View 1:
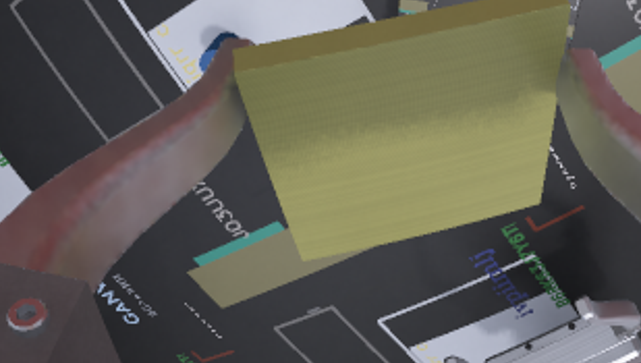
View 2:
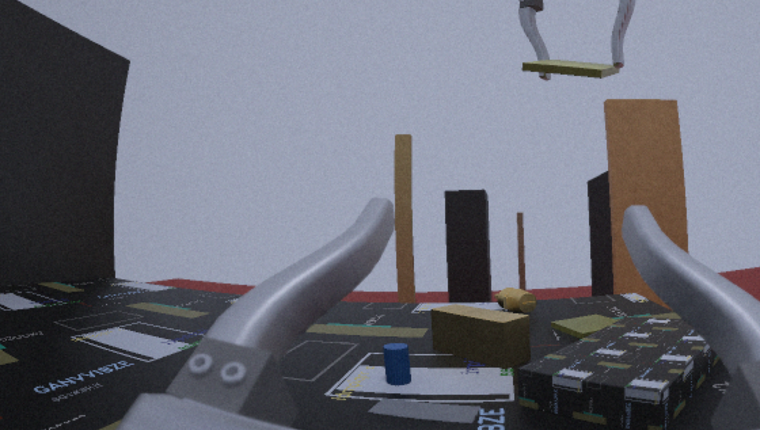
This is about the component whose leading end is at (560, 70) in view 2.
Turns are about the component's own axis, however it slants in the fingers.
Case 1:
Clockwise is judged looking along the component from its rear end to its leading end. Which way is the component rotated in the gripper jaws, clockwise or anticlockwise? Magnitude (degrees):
15° anticlockwise
